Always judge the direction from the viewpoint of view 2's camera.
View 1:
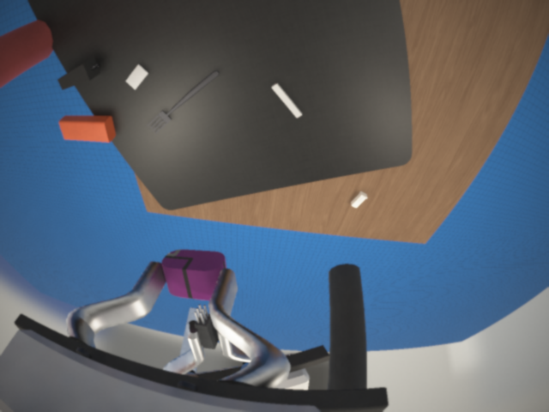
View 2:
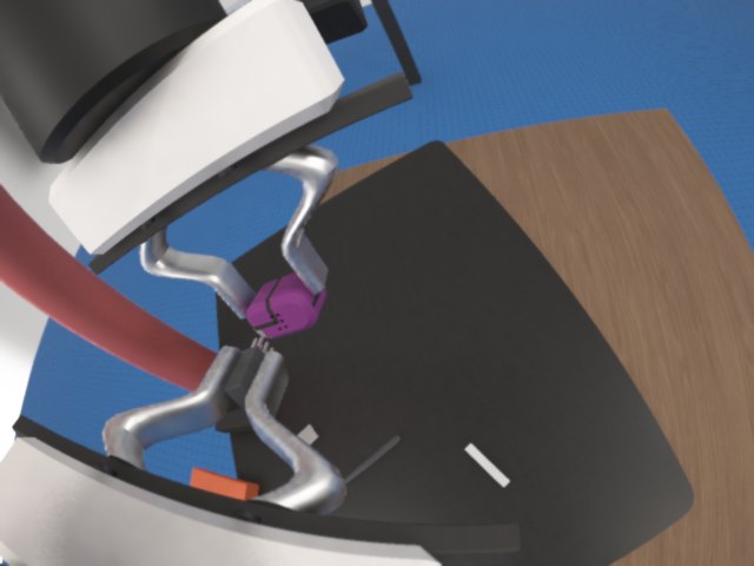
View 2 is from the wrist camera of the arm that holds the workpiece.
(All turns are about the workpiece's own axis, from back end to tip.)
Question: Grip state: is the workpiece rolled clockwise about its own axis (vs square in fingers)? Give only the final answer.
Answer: no

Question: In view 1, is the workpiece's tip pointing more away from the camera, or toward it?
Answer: toward

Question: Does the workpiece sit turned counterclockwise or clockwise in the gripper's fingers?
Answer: counterclockwise
